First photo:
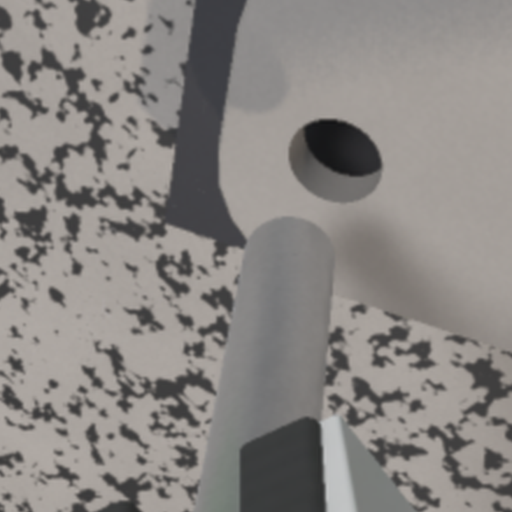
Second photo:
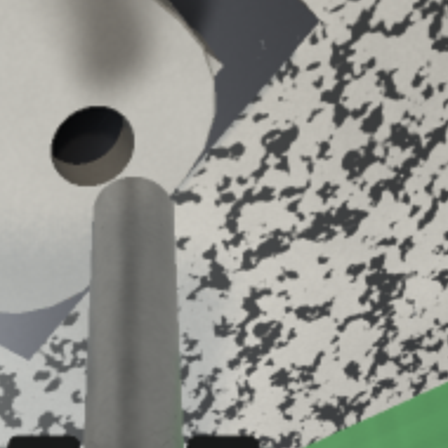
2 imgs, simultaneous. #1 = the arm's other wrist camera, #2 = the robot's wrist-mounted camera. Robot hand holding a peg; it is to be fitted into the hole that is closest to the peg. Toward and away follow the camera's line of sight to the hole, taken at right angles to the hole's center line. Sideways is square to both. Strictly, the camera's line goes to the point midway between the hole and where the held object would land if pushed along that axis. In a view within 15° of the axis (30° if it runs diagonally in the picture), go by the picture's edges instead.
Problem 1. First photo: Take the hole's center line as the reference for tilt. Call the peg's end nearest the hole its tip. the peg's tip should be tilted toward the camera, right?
yes

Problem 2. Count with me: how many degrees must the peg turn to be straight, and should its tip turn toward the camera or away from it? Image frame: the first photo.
13 degrees, toward the camera.

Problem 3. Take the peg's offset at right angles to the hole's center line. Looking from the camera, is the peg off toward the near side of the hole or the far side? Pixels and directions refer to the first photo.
Far side

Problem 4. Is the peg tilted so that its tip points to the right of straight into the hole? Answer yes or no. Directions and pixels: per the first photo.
no

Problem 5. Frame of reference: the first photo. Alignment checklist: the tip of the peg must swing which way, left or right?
right
